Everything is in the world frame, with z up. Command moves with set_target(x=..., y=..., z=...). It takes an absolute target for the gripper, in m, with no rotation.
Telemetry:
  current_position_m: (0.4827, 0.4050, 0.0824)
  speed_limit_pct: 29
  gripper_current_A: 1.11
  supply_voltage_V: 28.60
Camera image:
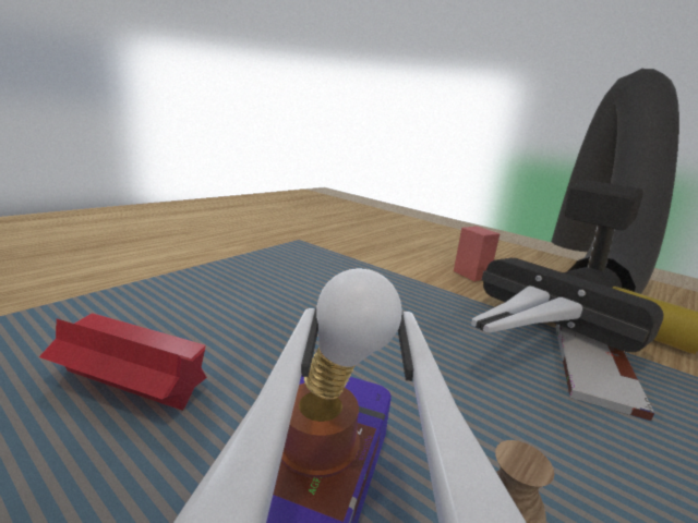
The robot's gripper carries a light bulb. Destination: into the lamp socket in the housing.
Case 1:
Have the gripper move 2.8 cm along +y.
set_target(x=0.4827, y=0.4330, z=0.0824)
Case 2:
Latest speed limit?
29%
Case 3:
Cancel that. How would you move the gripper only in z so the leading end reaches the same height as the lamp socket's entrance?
set_target(x=0.4827, y=0.4050, z=0.0733)
